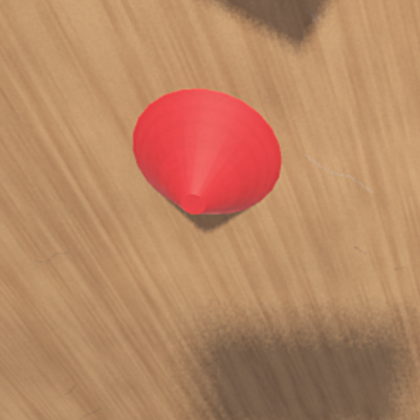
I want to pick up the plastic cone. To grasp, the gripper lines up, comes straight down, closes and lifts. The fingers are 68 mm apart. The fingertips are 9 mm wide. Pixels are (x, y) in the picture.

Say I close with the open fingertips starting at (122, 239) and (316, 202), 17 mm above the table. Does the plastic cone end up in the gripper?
No.
